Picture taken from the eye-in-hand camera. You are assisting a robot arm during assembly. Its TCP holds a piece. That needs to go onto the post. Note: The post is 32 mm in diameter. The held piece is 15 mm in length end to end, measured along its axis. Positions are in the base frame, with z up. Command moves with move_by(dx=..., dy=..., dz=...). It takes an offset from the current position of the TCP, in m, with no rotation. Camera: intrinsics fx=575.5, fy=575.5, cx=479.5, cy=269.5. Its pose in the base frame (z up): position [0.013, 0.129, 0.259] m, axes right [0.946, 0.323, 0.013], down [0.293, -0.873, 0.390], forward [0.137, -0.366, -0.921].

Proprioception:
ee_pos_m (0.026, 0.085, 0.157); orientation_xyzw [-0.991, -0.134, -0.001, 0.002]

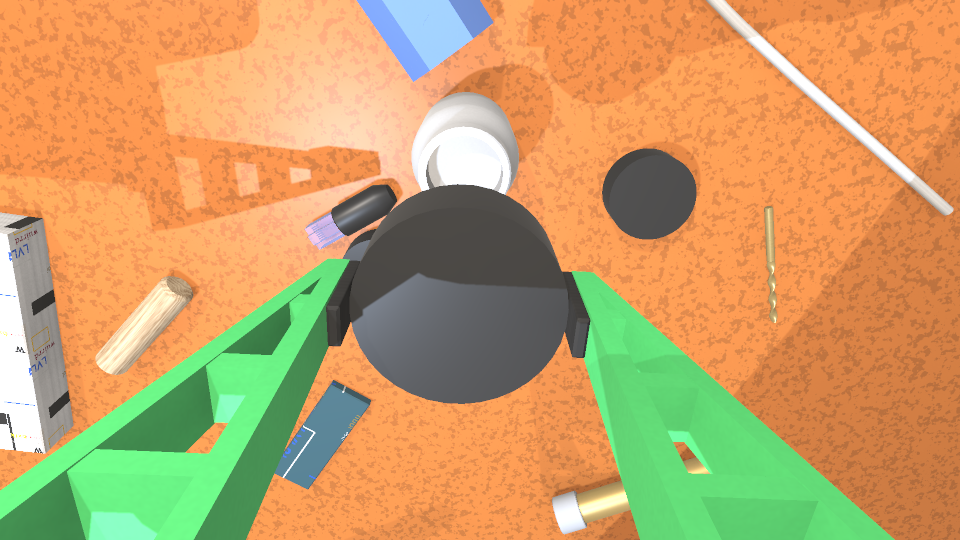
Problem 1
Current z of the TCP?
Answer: 0.157 m
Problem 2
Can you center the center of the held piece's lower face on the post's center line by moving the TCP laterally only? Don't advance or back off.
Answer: move_by(dx=0.000, dy=-0.001, dz=0.000)
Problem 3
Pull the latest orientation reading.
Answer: [-0.991, -0.134, -0.001, 0.002]
